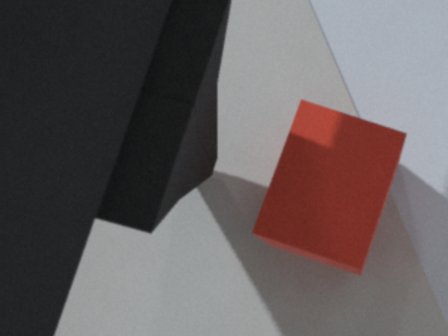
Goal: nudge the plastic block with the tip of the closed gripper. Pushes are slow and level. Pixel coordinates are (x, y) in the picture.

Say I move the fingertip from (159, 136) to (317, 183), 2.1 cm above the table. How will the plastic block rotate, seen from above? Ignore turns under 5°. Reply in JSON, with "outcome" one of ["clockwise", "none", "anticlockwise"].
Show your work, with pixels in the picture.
In the picture, it goes mostly right.
The center of mass is at (333, 193). Projected to the push's height, it's at (332, 188).
The push's line passes through the center of mass.
Pushing right, through the center of mass, slides it with almost no turn.
Answer: {"outcome": "none"}
